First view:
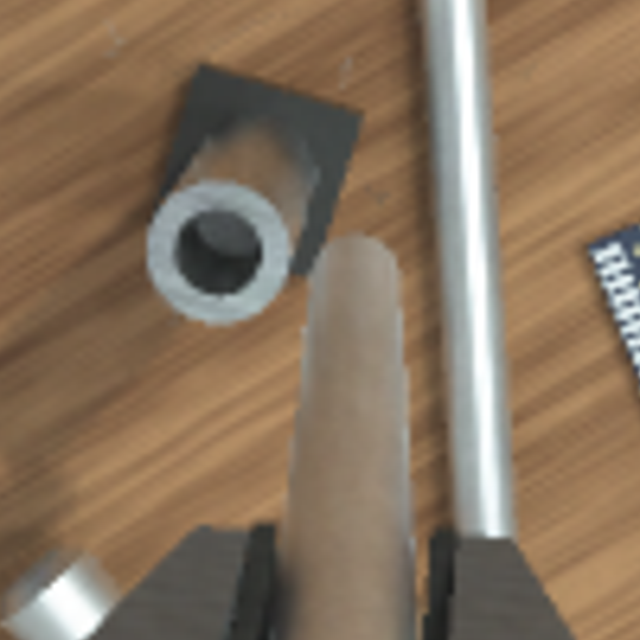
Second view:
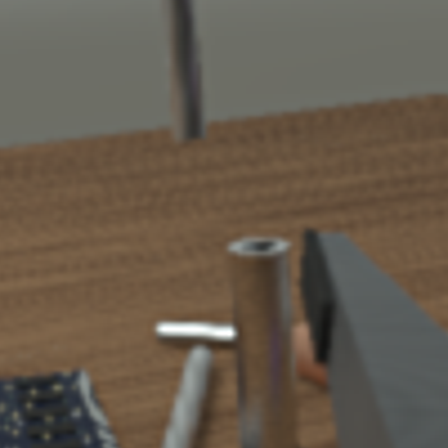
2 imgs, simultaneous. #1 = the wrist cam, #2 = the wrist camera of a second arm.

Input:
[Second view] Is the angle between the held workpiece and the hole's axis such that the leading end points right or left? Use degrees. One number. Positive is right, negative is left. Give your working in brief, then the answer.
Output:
Leading end at (190, 137)
20 mm back along its center line: (183, 57)
If it were straight, that would be at (185, 57)
The difference has a component of 2.2 px left
At about 4.11 px/mm, that's 2.2 / 4.11 = 0.5 mm
Its tail end leans asin(0.5 / 20) = 1° that way, so its leading end points right
Final answer: 1
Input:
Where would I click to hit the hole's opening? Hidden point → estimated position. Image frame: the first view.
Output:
(218, 252)
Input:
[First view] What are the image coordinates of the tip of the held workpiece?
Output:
(355, 277)
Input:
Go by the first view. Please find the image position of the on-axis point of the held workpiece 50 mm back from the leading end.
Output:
(352, 398)
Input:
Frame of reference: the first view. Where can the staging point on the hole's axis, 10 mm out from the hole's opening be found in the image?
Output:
(209, 269)
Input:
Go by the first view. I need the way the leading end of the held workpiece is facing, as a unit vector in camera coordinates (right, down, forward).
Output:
[-0.01, -0.21, 0.98]
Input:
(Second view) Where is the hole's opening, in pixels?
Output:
(259, 246)
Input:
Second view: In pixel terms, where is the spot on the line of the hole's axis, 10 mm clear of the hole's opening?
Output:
(256, 206)
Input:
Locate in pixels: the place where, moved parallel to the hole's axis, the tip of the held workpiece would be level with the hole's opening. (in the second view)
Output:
(197, 249)
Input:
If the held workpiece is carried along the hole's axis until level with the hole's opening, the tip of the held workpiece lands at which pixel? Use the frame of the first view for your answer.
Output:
(364, 228)
